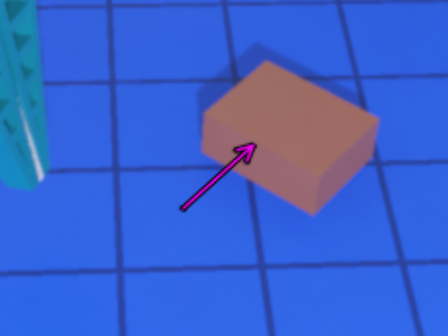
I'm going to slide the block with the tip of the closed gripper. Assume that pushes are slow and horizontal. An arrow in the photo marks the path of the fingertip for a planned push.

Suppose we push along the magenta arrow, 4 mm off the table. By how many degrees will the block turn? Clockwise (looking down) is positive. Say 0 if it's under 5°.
28
